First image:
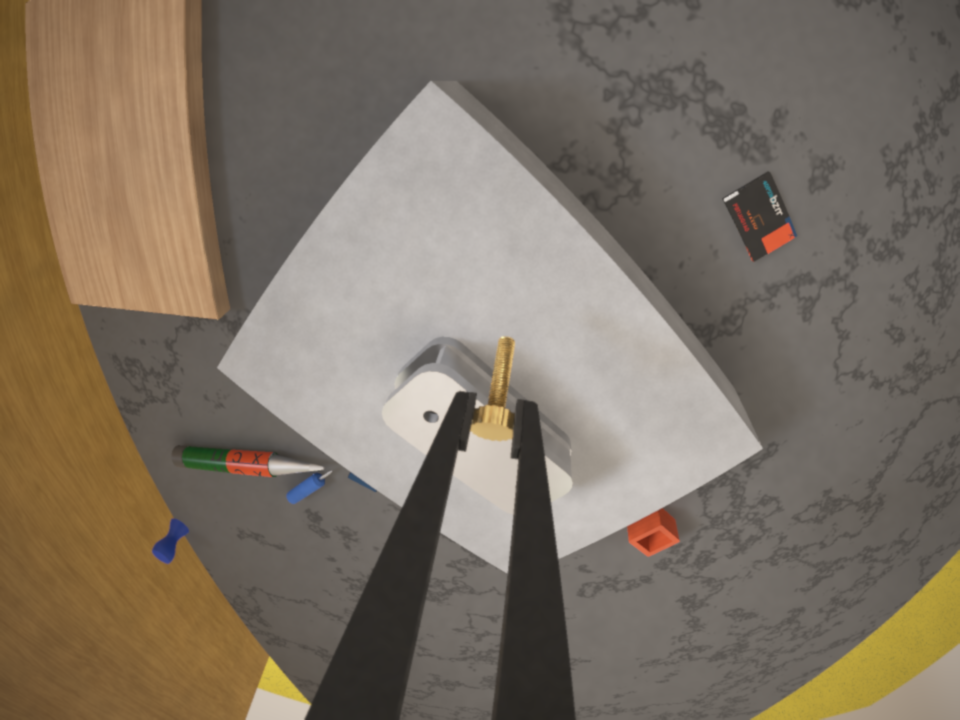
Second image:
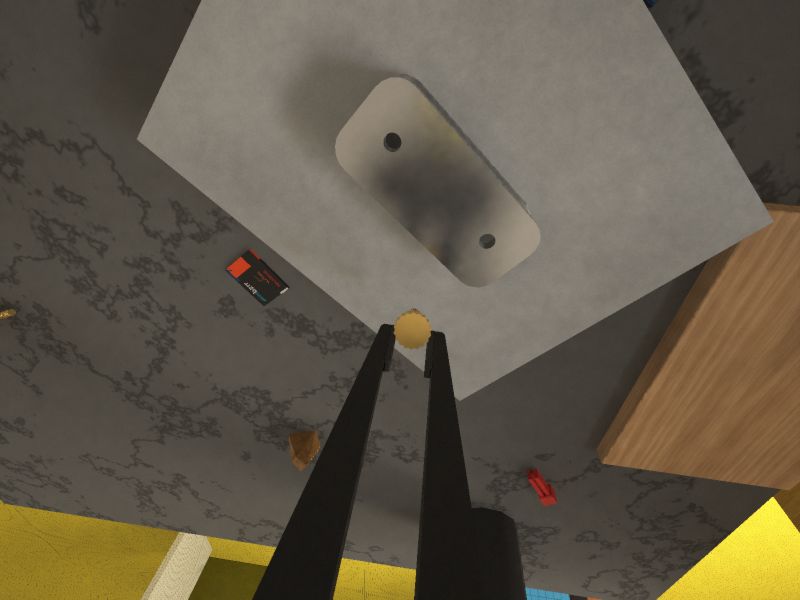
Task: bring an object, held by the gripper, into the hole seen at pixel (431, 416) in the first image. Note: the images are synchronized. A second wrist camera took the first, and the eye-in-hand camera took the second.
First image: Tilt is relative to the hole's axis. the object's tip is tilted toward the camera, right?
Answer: yes

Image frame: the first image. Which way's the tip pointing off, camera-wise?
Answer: Toward the camera.

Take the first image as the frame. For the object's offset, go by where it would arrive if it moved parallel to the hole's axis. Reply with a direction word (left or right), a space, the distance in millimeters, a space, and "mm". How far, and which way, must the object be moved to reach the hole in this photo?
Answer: left 17 mm

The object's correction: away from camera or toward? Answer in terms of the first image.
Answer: Away from the camera.

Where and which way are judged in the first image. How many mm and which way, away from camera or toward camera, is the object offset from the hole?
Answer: 36 mm toward the camera.

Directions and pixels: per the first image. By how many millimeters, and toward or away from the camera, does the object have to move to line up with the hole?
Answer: 36 mm away from the camera.
